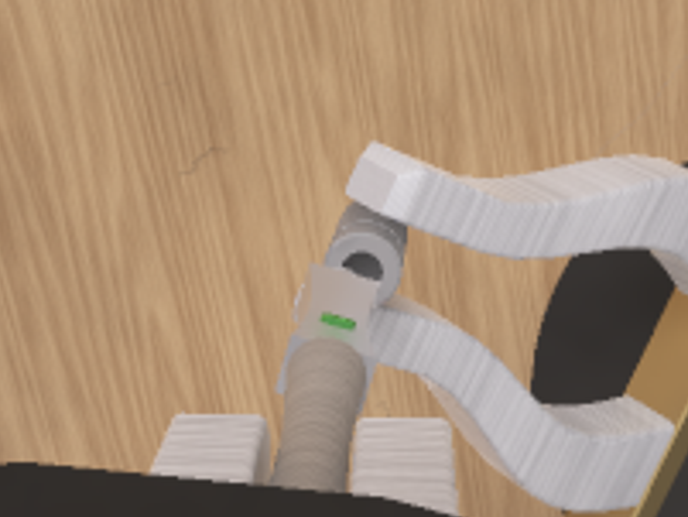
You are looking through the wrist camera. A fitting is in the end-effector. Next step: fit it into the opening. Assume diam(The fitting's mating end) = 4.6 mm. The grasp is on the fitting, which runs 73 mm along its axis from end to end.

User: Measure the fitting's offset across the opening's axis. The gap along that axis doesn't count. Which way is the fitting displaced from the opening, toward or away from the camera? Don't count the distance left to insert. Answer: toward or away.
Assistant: away
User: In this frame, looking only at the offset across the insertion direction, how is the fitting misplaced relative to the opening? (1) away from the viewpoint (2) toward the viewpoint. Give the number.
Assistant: 1
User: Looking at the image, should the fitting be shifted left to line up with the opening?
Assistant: No
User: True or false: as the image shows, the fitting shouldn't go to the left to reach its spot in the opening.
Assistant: True
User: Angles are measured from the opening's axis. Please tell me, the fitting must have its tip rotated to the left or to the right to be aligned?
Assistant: To the right.
